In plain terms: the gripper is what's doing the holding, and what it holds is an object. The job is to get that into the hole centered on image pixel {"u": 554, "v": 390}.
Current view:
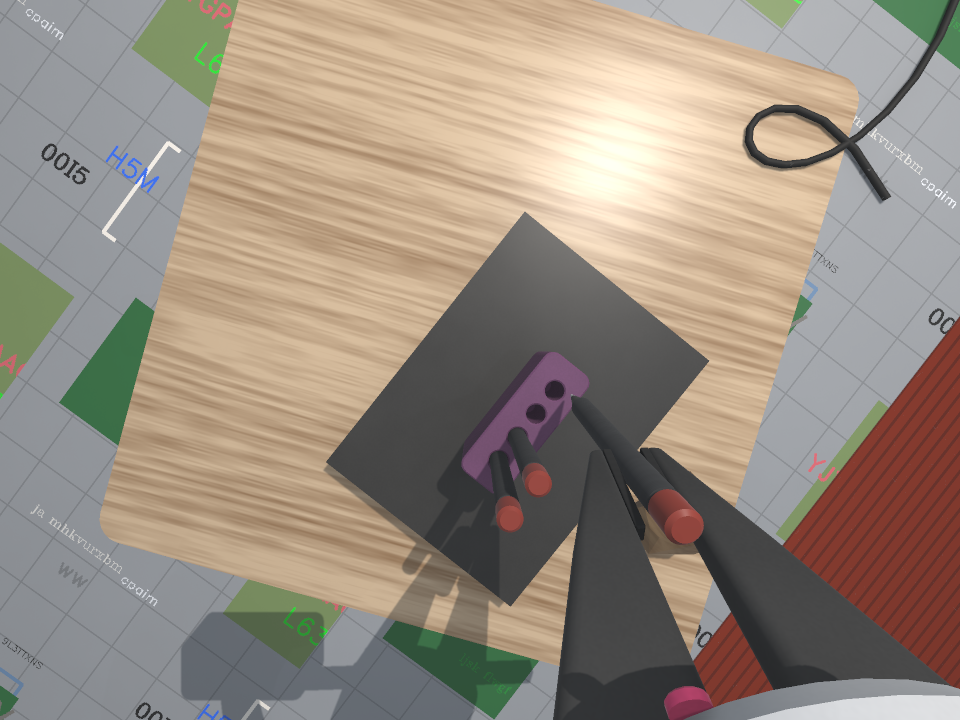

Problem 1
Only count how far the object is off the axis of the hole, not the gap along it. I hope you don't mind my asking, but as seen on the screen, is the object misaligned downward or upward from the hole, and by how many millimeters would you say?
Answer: Downward, 1.2 mm
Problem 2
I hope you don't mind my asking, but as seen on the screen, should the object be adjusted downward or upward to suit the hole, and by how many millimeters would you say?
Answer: Upward, 1.2 mm
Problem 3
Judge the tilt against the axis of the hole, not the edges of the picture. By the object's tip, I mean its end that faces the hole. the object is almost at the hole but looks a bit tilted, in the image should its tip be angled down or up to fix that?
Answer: its tip should be angled down.
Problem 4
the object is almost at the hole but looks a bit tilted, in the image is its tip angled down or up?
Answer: its tip is angled up.
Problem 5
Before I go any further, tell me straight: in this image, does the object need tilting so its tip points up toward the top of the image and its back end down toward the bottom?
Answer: No
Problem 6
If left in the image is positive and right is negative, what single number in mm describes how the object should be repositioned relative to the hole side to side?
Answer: +6.1 mm
